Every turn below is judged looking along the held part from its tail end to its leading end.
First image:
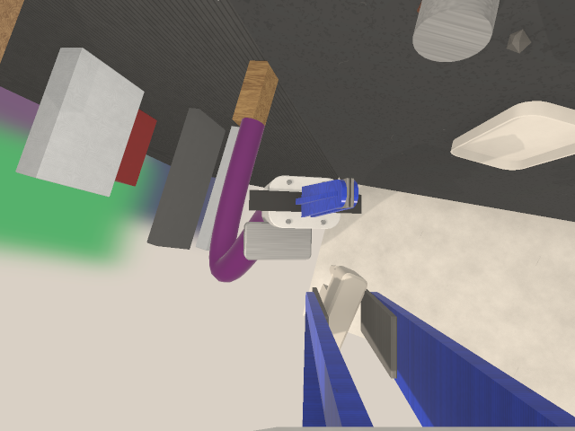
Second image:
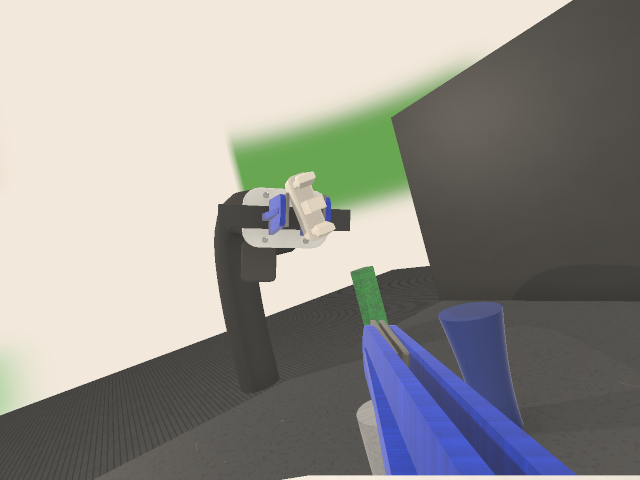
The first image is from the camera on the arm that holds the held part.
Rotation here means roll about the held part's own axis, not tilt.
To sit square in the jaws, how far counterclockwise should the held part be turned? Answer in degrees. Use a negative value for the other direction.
23

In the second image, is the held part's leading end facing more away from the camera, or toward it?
Toward
